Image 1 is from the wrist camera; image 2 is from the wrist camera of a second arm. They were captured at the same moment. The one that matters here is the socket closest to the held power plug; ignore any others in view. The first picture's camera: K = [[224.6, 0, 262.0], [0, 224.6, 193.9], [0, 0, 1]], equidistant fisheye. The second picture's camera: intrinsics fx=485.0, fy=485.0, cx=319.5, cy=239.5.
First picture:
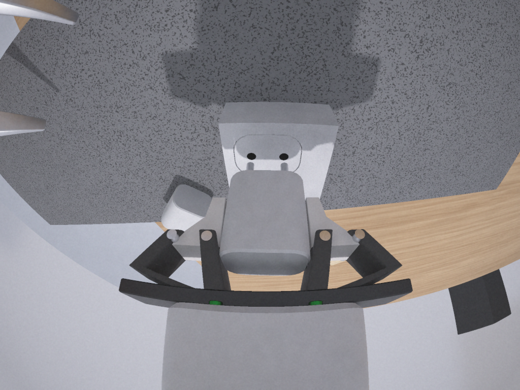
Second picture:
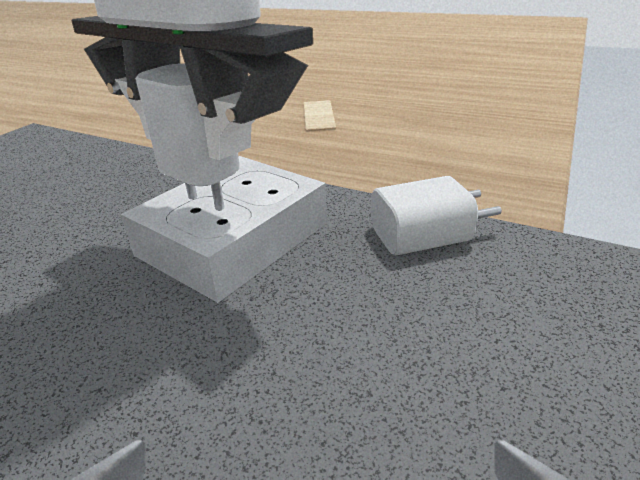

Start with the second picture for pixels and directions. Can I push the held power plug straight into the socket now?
Yes. It's lined up and straight, so guide it straight in.
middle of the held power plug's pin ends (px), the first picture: [267, 164]
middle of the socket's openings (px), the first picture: [267, 156]
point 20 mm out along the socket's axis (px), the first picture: [267, 181]
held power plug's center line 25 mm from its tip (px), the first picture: [266, 199]
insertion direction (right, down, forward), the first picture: [0.03, -0.77, 0.64]
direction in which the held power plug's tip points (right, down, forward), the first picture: [0.03, -0.76, 0.64]
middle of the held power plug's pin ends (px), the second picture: [206, 203]
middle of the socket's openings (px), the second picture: [208, 215]
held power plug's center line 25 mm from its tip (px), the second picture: [196, 153]
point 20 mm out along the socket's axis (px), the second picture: [201, 178]
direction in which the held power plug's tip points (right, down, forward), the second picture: [0.04, 0.83, 0.56]
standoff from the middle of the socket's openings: 7 mm
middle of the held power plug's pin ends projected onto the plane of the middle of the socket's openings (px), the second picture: [208, 216]
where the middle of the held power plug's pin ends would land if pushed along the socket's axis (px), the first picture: [267, 156]
